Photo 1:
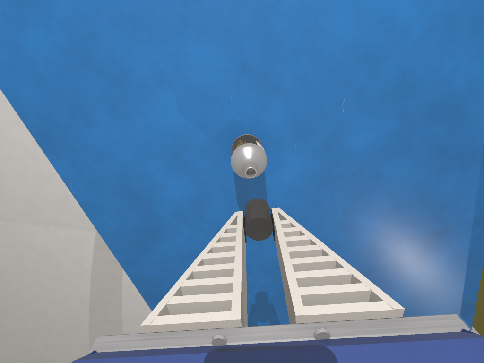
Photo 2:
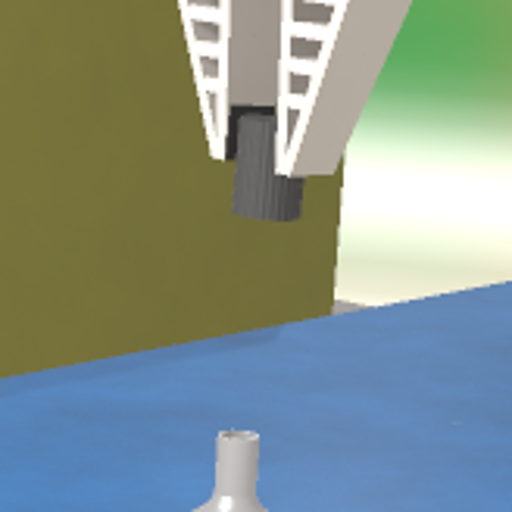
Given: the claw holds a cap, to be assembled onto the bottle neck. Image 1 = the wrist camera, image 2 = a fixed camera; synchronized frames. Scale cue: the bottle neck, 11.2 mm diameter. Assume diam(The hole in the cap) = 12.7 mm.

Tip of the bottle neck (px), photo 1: [250, 172]
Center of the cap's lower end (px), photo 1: [257, 209]
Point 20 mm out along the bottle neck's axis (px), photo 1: [252, 181]
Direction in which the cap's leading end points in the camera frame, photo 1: [0.01, -0.42, 0.91]
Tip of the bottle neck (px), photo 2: [238, 435]
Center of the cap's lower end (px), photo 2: [266, 214]
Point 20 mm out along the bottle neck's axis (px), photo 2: [243, 362]
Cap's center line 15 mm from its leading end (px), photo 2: [271, 156]
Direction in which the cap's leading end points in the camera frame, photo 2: [-0.10, 0.94, 0.31]
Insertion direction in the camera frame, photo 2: [-0.08, 0.95, 0.29]
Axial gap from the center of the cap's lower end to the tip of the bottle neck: 59 mm
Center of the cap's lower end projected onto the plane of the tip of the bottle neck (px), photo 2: [251, 432]
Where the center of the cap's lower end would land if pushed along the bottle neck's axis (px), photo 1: [251, 177]
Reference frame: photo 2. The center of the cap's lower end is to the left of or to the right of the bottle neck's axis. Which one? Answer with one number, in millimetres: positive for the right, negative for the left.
3
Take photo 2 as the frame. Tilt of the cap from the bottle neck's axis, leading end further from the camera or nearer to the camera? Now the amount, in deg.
2 degrees further
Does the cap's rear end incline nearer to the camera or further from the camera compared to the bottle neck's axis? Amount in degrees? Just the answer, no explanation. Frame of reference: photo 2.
2 degrees nearer
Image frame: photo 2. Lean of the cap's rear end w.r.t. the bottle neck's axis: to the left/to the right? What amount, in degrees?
1 degree right
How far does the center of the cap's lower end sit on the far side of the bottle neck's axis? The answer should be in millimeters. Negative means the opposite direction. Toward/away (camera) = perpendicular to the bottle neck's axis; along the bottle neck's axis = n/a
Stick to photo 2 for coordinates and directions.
3
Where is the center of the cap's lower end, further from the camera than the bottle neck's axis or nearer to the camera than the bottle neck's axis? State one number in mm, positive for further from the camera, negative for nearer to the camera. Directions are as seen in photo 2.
3
